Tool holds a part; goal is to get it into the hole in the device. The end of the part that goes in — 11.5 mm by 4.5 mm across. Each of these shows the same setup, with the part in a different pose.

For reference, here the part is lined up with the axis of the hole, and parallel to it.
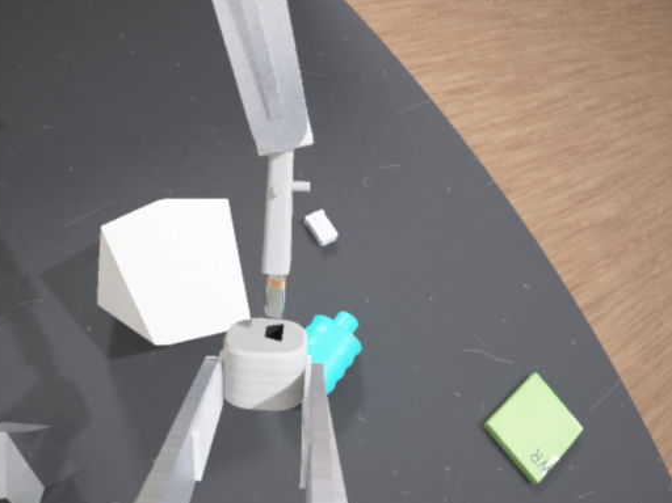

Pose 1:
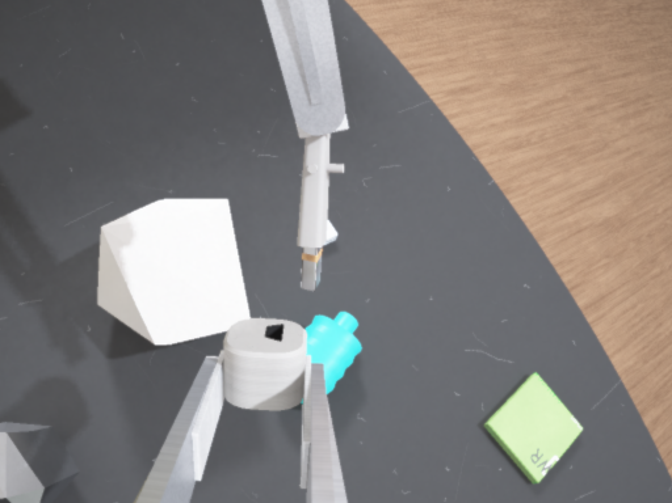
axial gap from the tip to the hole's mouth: 1.0 cm

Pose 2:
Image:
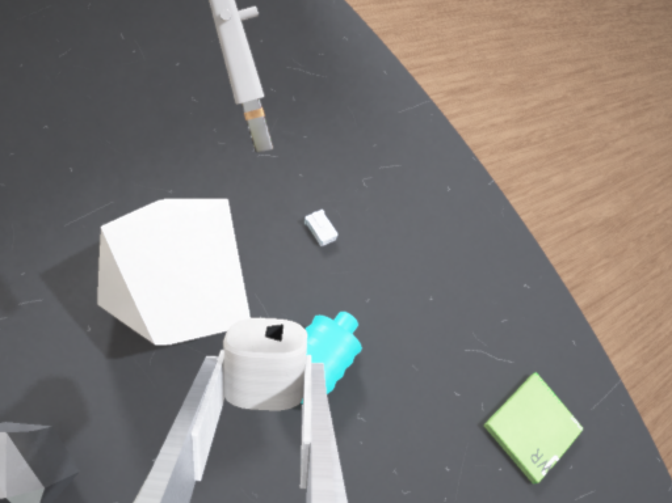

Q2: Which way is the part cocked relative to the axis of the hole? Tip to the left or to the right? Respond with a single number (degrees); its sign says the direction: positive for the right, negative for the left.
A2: 18
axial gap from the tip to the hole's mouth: 4.9 cm

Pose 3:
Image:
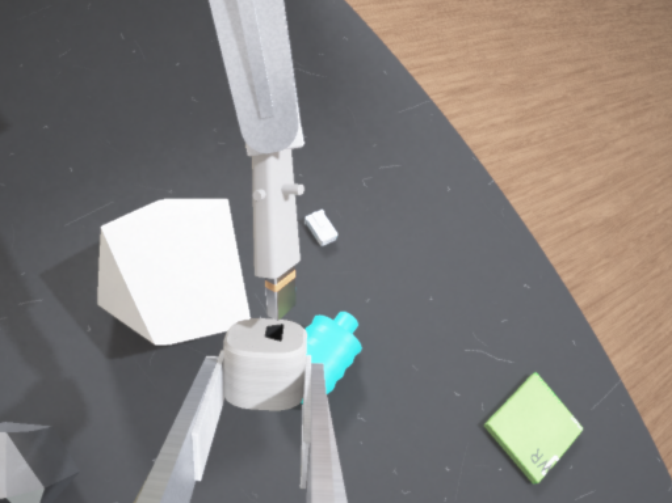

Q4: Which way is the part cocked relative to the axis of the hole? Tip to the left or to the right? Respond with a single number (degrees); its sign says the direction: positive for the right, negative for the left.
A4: 5
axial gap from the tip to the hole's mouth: 0.6 cm

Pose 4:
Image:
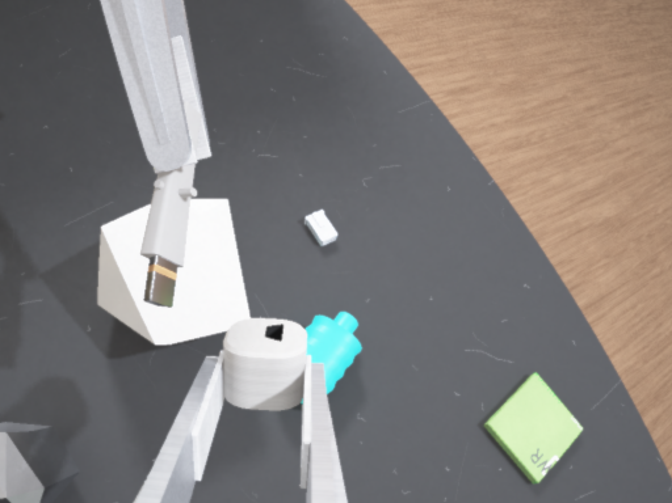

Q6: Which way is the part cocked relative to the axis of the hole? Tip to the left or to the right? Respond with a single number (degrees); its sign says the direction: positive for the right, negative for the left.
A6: -7
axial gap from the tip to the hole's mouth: 0.4 cm

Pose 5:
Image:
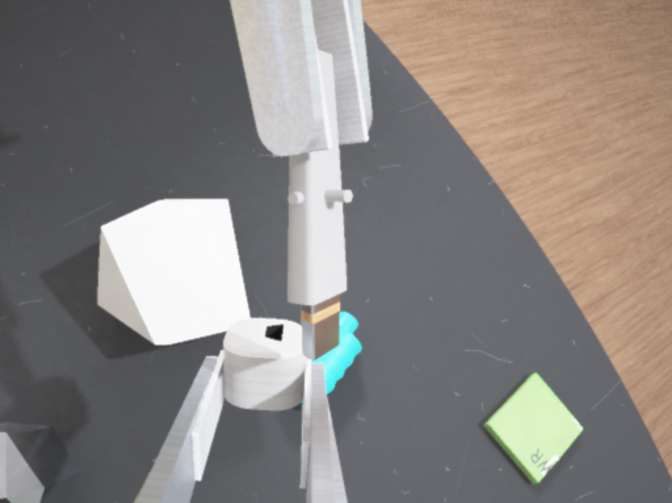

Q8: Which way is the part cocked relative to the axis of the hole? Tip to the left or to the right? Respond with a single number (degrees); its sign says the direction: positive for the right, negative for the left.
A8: 4
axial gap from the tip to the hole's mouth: 0.8 cm

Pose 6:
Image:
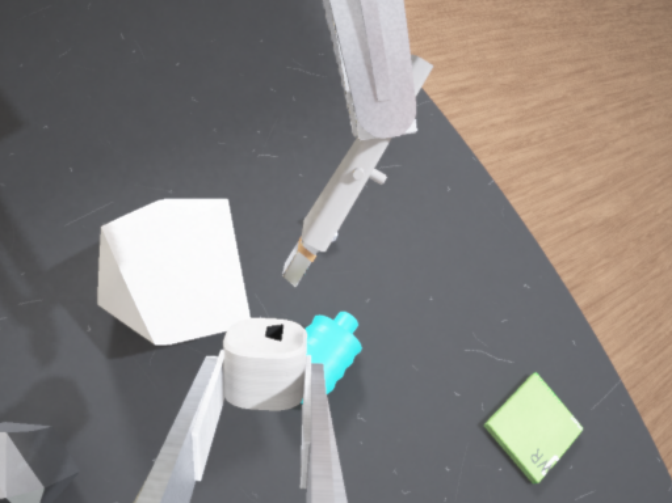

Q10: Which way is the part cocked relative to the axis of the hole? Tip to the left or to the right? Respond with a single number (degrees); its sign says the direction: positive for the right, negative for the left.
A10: -25
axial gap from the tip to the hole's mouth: 1.7 cm

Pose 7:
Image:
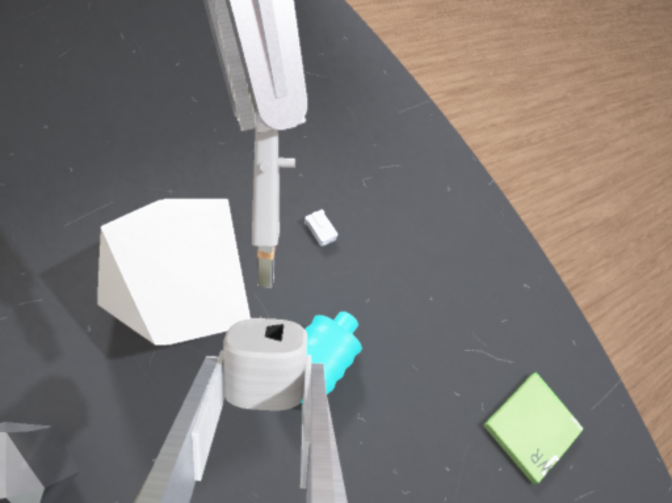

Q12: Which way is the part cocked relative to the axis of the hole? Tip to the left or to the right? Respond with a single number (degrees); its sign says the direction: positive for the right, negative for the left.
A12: 2
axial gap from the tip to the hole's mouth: 1.1 cm
